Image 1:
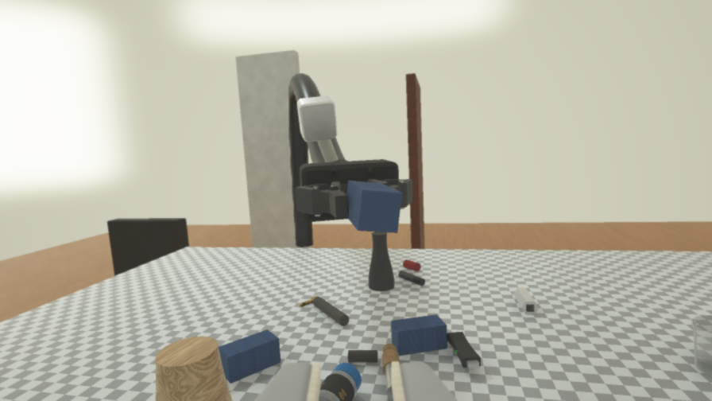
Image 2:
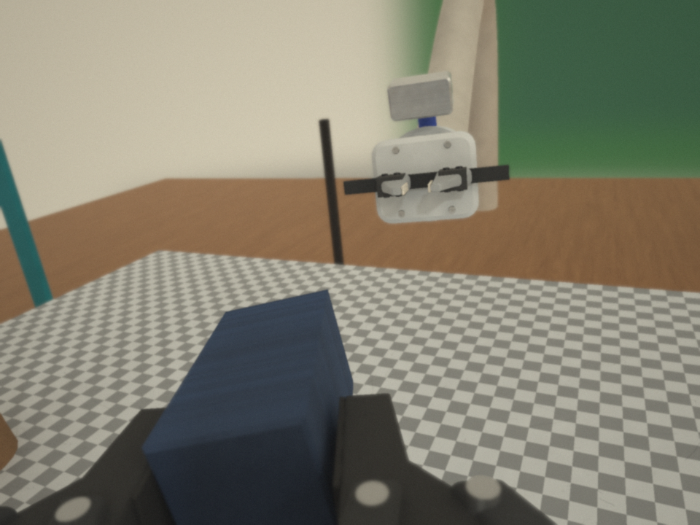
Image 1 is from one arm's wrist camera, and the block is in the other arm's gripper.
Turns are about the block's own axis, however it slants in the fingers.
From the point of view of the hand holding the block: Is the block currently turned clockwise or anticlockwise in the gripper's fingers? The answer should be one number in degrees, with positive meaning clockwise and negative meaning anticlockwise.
-9

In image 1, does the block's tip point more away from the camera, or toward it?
toward
